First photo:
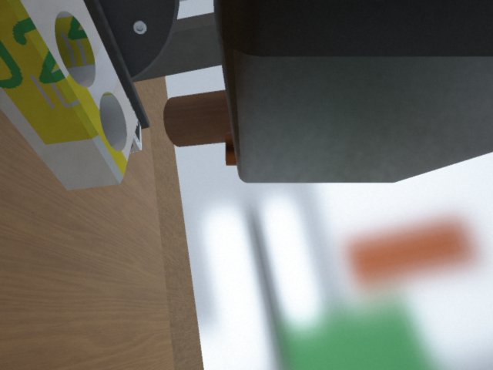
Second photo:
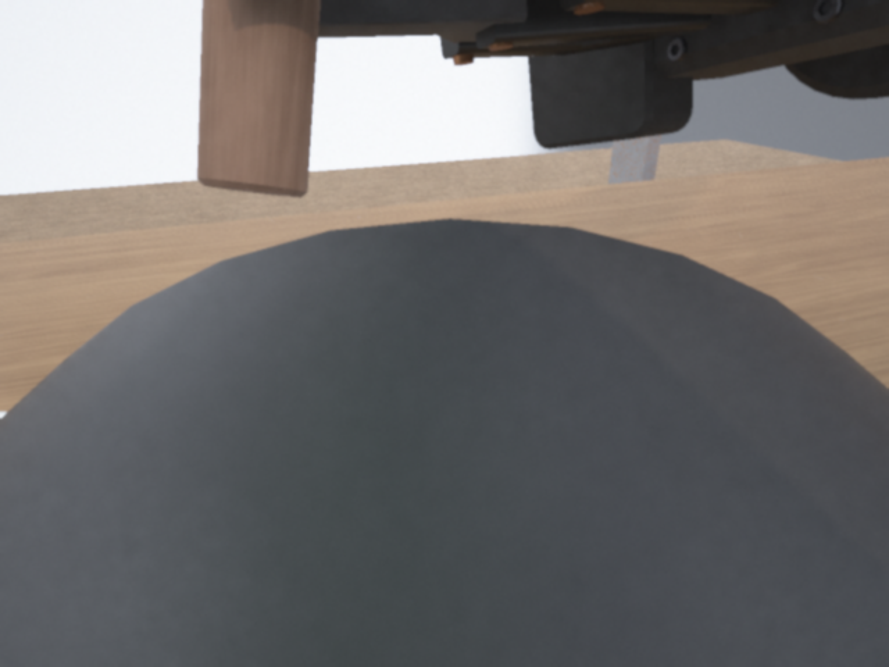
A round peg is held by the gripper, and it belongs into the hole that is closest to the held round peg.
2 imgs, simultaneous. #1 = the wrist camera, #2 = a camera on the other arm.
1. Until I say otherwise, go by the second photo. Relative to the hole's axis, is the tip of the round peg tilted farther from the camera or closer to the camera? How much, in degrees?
Closer, 8 degrees
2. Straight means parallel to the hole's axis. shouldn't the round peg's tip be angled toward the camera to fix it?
no
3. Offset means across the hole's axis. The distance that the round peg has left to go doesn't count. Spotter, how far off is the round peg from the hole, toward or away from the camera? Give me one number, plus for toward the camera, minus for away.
+2.1 mm
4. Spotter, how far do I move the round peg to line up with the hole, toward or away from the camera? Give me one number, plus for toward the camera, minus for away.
-2.1 mm
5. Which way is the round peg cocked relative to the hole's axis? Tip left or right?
Left
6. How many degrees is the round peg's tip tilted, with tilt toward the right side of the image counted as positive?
-10°
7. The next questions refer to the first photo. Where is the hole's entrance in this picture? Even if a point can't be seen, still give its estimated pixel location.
(114, 122)
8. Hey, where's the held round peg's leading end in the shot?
(174, 122)
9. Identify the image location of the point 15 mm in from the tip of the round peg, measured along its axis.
(219, 117)
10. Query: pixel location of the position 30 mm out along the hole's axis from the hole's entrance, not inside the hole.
(216, 109)
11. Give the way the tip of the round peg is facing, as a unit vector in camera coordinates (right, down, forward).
[-0.96, 0.06, 0.26]
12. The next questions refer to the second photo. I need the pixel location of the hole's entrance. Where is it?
(310, 287)
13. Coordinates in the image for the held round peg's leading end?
(253, 191)
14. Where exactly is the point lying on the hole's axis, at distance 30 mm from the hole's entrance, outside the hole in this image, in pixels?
(290, 84)
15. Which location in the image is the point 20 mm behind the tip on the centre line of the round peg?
(260, 43)
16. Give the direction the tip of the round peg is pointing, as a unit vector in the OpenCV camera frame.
[-0.11, 0.98, 0.18]
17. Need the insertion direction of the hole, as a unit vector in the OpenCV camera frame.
[0.01, 0.93, 0.36]
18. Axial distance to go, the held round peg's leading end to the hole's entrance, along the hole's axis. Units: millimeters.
15.6 mm
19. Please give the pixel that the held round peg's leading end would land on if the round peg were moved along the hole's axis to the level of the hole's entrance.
(267, 295)
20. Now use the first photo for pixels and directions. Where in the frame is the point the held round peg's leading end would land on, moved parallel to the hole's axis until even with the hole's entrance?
(124, 129)
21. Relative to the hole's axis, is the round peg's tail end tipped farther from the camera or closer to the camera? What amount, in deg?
Closer, 13 degrees
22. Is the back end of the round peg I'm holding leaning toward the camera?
Yes.
